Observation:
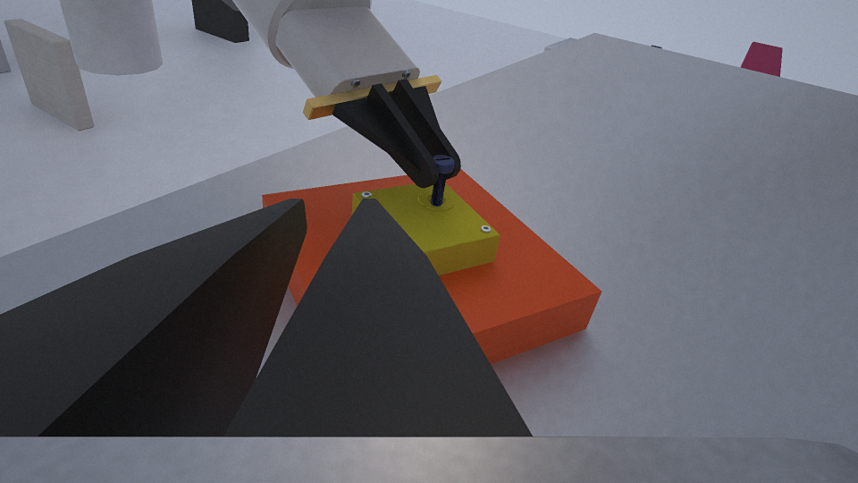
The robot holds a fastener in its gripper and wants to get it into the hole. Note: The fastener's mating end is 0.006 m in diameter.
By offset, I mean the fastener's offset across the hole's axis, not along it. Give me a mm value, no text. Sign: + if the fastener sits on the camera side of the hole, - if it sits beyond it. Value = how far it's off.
7.6
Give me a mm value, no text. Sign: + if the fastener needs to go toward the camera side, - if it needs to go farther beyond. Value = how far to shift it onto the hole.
-7.6
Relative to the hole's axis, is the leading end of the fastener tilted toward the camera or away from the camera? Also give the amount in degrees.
toward, 1°
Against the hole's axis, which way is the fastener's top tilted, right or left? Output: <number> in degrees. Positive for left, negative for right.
0
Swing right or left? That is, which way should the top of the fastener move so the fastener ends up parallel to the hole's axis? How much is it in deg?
0°
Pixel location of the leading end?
[436, 203]
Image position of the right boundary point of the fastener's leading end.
[441, 204]
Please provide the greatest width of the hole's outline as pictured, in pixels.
14 px
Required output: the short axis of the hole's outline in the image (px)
7 px
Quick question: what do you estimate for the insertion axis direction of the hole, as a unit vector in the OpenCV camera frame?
[-0.12, 0.83, 0.55]
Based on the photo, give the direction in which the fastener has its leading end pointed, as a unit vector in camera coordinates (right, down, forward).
[-0.13, 0.83, 0.54]
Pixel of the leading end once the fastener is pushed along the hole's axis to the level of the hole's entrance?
[435, 206]
